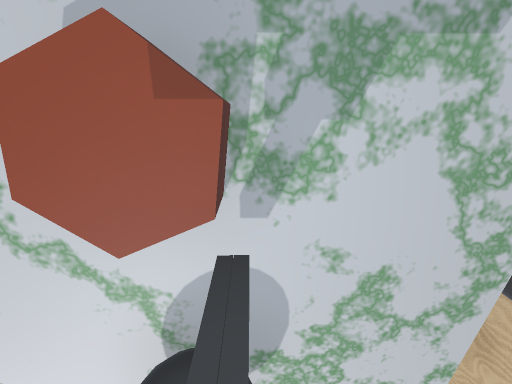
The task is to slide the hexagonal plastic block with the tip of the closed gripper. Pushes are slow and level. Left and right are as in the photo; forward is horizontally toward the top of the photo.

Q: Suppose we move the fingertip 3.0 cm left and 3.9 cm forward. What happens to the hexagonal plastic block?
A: It slides along with almost no turn.

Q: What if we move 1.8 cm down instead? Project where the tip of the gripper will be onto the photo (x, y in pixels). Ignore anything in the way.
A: [236, 245]

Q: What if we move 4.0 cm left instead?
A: [145, 266]
